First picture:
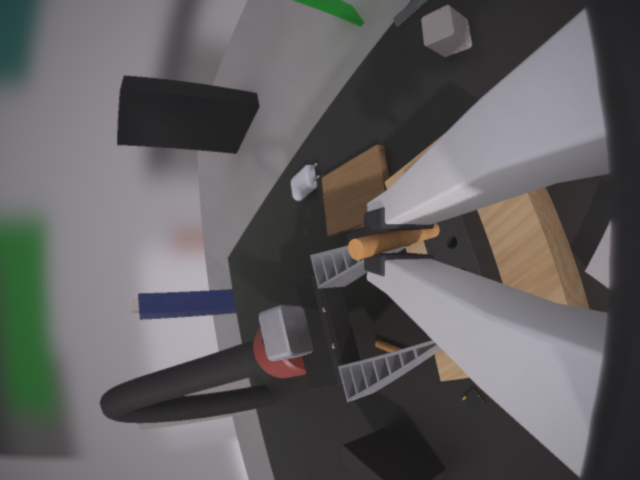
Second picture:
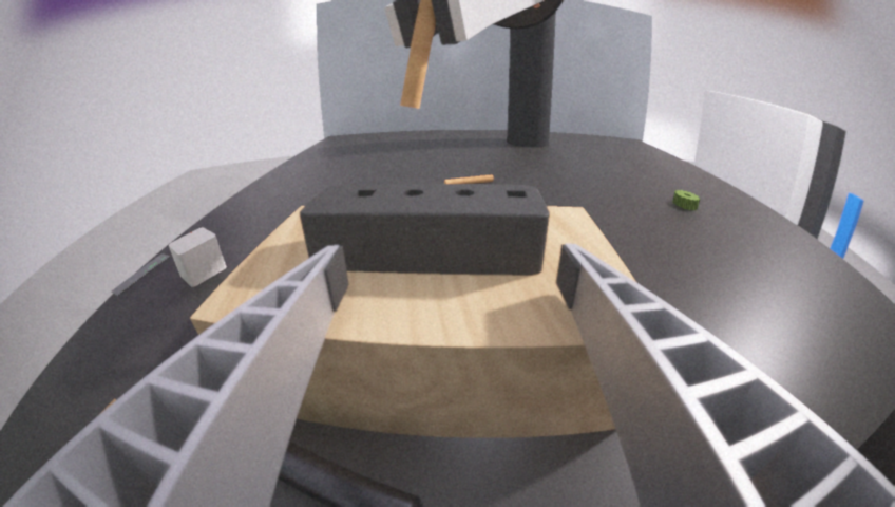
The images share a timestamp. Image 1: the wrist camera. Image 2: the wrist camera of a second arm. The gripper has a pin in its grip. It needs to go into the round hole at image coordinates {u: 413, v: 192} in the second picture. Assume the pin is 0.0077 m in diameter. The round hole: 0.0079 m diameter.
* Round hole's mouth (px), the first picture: [451, 242]
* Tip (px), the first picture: [432, 229]
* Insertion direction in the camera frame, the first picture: [0.85, 0.00, 0.53]
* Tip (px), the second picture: [409, 106]
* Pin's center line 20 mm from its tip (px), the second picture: [418, 57]
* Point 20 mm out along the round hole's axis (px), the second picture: [410, 141]
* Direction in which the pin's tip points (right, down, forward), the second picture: [-0.19, 0.89, 0.41]
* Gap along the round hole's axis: 31.9 mm
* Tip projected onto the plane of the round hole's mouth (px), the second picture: [413, 183]
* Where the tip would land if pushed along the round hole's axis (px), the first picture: [466, 230]

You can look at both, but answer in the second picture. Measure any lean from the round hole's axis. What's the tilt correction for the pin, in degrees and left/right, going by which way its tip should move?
12° right

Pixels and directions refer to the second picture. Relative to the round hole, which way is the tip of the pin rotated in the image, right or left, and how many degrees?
Left, 12 degrees

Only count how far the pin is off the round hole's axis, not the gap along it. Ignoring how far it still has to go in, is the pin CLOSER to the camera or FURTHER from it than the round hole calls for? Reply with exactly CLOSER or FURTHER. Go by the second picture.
FURTHER

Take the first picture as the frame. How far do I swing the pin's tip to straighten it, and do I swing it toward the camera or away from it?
8°, toward the camera

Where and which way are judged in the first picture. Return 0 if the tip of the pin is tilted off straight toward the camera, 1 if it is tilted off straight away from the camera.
1
